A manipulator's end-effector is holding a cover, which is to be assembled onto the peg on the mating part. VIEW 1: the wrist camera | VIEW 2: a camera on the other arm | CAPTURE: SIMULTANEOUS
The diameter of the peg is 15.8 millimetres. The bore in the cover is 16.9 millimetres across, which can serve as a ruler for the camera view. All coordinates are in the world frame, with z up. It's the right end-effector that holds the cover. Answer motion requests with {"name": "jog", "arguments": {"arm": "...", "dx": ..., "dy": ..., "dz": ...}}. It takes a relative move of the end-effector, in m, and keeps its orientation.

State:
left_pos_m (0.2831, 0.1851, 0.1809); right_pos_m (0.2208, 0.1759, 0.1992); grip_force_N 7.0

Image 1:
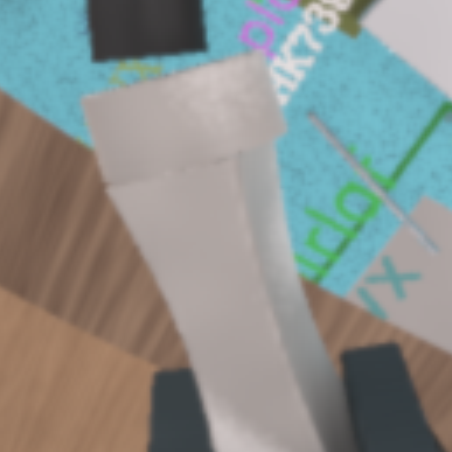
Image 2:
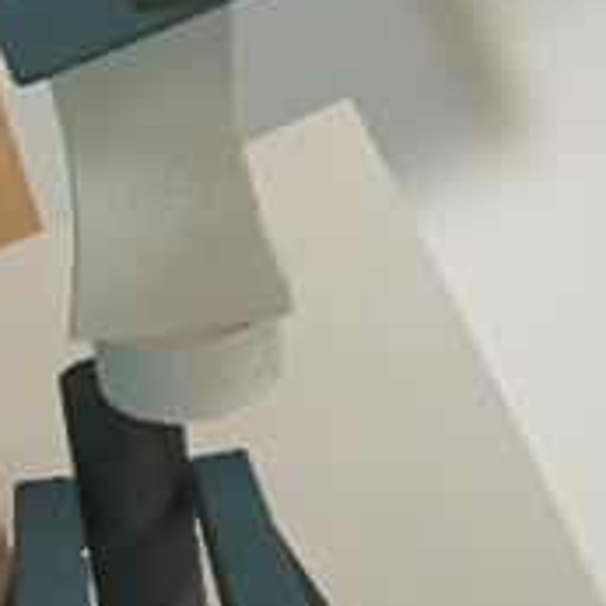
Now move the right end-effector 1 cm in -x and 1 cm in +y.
{"name": "jog", "arguments": {"arm": "right", "dx": -0.0100, "dy": 0.0100, "dz": 0.0000}}
